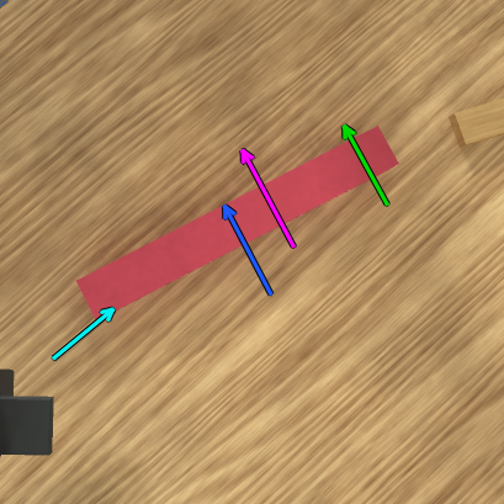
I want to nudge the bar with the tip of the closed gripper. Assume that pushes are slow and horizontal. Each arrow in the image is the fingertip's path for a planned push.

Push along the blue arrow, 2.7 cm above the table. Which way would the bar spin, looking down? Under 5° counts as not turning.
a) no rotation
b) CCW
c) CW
c
